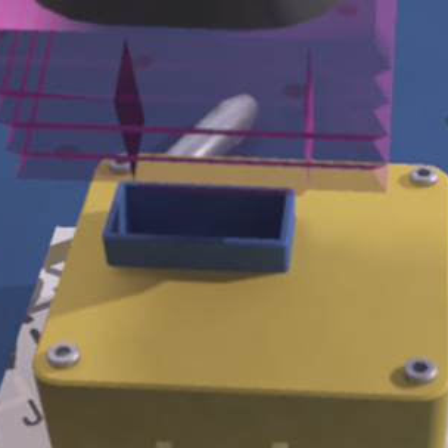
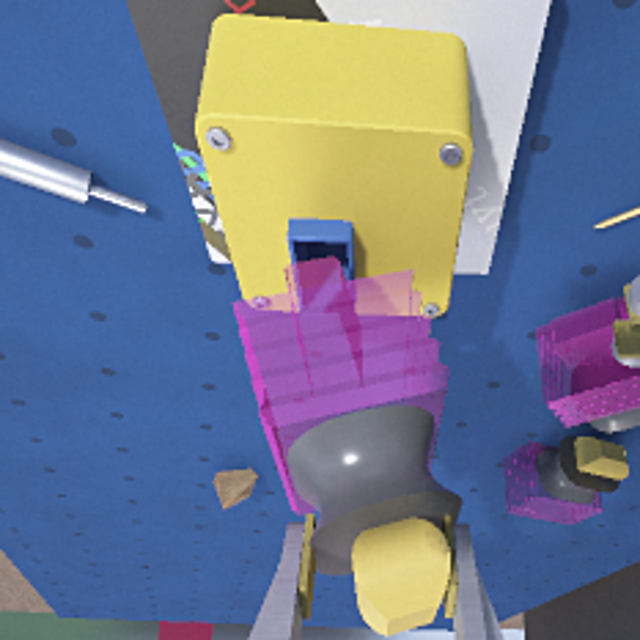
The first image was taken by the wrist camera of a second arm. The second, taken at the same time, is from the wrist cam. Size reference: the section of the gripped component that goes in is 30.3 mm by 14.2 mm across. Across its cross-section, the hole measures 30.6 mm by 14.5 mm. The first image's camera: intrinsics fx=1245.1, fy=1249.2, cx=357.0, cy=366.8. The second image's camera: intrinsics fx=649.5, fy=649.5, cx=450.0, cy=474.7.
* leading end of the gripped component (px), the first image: [226, 164]
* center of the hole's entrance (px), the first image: [200, 211]
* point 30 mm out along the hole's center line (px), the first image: [186, 66]
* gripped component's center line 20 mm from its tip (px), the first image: [215, 88]
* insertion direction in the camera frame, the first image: [-0.01, 0.71, 0.71]
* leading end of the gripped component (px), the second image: [314, 294]
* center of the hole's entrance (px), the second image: [324, 280]
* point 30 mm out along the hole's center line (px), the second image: [319, 368]
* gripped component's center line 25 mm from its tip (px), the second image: [337, 369]
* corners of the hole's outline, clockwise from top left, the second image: [292, 240], [347, 243], [351, 314], [304, 312]
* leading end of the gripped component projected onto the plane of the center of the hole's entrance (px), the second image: [316, 267]
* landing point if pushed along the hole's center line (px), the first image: [229, 206]

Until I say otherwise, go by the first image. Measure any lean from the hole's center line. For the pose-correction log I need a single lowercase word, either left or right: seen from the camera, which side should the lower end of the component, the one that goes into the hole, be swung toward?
left

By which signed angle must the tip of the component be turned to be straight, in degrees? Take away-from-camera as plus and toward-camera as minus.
-16°

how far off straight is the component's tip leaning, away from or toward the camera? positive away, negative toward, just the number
+16°
